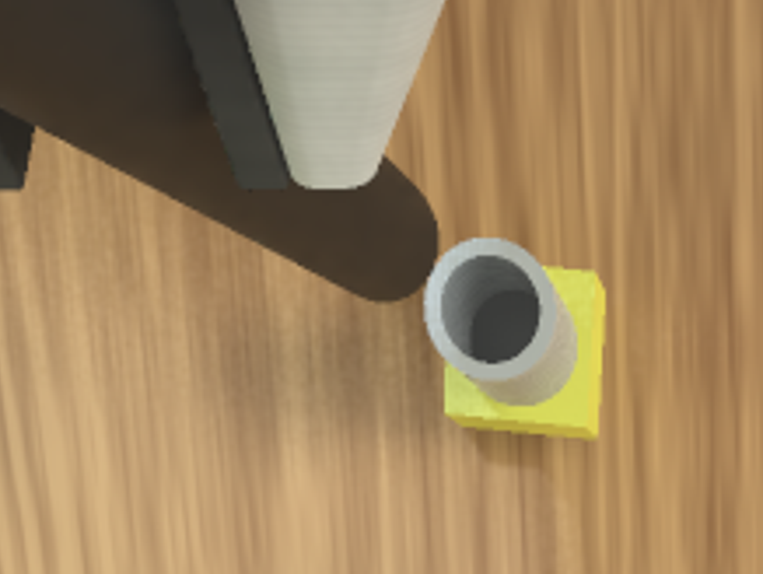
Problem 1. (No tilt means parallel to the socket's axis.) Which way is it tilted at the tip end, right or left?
left
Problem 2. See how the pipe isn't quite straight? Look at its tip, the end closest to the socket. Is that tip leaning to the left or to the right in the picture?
Left
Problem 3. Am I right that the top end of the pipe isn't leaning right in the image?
No
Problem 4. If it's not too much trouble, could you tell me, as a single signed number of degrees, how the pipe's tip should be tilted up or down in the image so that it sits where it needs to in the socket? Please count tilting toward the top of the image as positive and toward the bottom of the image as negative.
-5°
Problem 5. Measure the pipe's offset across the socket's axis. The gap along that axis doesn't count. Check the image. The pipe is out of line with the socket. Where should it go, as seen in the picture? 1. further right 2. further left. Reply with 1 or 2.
1
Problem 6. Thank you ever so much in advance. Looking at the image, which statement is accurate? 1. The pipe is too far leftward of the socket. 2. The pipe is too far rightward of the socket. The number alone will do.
1
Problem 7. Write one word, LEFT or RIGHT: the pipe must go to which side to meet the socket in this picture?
RIGHT
